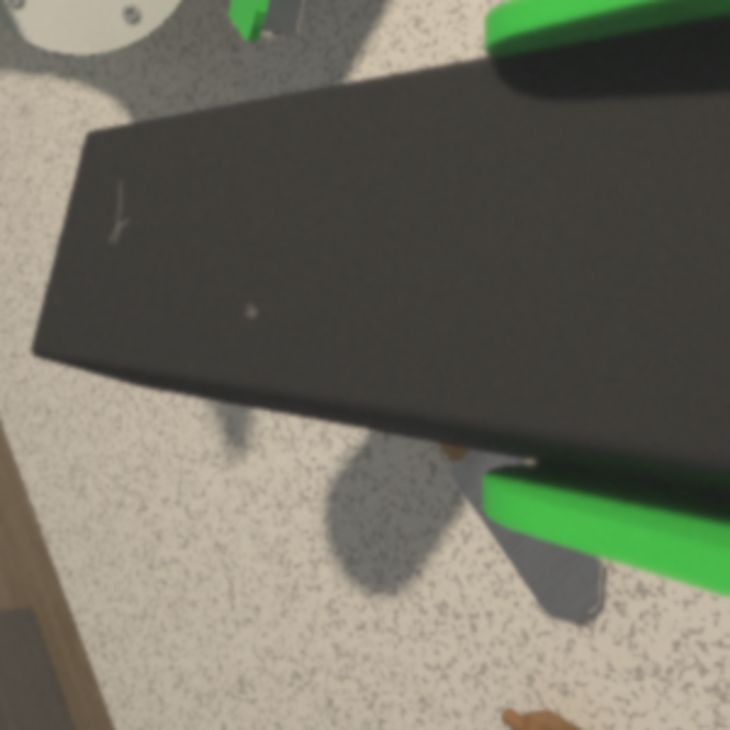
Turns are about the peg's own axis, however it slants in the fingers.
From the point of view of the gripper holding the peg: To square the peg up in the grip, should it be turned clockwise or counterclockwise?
Counterclockwise
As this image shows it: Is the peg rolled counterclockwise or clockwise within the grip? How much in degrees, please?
Clockwise, 16°
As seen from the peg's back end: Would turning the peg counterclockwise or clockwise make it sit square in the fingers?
Counterclockwise
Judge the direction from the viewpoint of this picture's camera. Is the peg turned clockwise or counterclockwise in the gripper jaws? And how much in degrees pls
Clockwise, 16°
